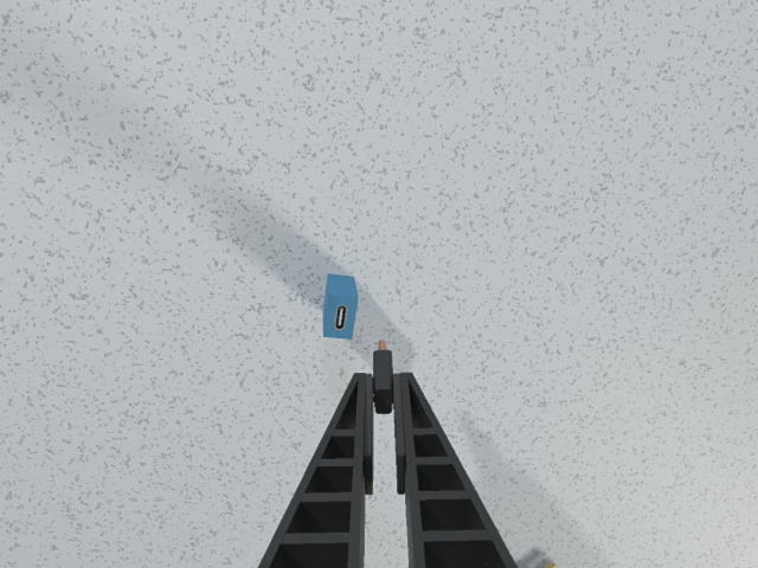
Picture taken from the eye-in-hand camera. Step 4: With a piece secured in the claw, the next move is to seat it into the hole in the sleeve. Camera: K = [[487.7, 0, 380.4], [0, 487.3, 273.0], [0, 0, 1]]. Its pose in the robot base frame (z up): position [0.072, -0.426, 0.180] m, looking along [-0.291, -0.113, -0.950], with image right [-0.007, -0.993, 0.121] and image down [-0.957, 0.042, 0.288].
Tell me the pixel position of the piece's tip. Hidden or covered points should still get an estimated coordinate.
(382, 349)
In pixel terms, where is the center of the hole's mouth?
(340, 317)
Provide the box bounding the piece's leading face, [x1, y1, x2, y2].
[378, 339, 386, 359]
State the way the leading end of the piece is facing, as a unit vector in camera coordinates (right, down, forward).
[-0.01, -0.47, 0.88]
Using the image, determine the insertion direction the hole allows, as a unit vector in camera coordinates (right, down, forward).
[-0.12, -0.29, 0.95]
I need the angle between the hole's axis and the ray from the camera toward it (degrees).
22.0 degrees
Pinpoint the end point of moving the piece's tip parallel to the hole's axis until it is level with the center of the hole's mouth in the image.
(378, 334)
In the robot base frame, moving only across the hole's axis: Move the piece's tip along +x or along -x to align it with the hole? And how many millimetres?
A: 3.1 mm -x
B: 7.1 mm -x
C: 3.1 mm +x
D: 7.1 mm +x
D
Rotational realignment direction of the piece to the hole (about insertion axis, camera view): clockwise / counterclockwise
clockwise
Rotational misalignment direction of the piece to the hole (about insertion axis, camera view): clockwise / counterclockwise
counterclockwise
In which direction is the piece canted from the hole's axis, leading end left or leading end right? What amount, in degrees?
Right, 8.2 degrees
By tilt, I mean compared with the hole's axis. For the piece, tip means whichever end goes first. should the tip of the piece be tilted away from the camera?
yes
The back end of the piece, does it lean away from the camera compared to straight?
Yes
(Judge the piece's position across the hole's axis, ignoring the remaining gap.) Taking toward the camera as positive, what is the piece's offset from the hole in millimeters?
-9.1 mm
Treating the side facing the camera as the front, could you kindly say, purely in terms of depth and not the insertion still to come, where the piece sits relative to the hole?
Behind it
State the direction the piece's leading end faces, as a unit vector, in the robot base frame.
[0.20, -0.11, -0.97]
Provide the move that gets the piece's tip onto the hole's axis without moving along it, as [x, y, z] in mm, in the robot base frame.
[7.1, 12.8, 0.0]
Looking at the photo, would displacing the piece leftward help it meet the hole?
Yes
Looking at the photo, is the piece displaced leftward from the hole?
No
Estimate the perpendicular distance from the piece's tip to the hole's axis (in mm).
14.7 mm
